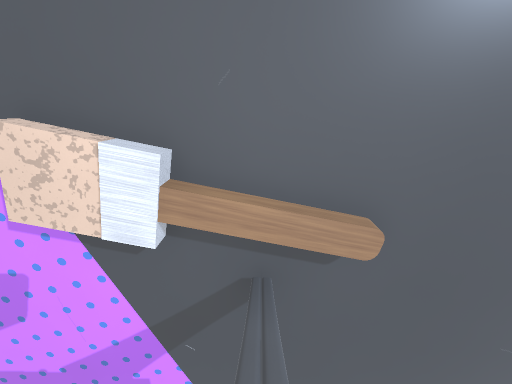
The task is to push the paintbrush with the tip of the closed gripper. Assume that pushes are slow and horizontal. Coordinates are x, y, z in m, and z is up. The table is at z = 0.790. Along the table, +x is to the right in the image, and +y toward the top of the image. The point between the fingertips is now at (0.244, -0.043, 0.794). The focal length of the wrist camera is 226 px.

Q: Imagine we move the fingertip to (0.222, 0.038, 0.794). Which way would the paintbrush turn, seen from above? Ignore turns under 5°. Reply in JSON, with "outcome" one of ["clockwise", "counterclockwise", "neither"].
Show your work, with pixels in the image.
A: The push goes from (261, 285) to (213, 137).
In the image, it goes mostly up.
The center of mass is at (162, 199).
The push's line passes right of the center of mass.
Pushing up, right of the center of mass, turns it counterclockwise.
Answer: {"outcome": "counterclockwise"}
